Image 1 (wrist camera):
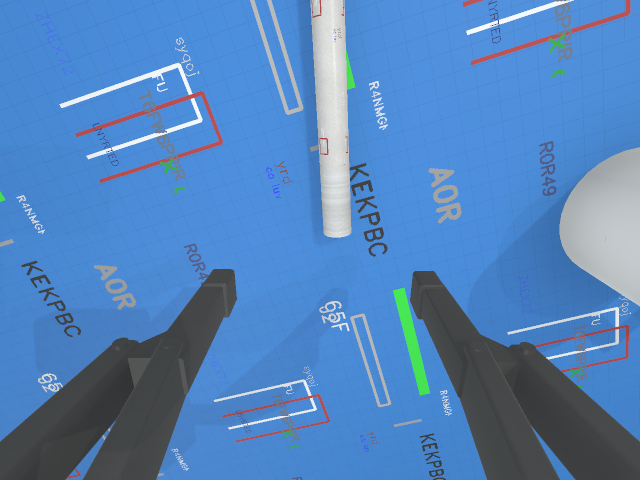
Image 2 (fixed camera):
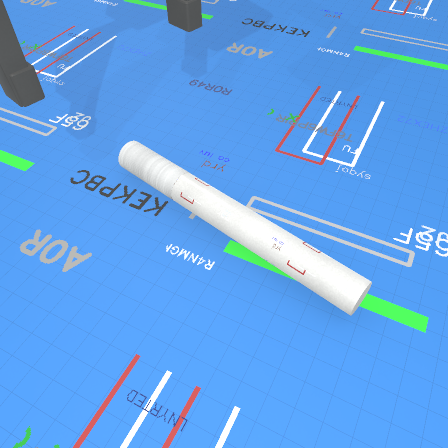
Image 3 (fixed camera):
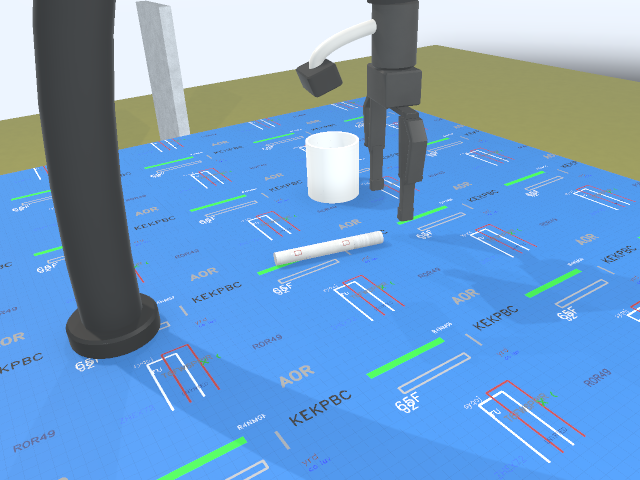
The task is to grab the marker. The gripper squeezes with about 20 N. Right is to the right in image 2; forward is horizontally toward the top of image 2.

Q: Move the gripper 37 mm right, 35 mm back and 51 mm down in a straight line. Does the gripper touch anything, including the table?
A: No
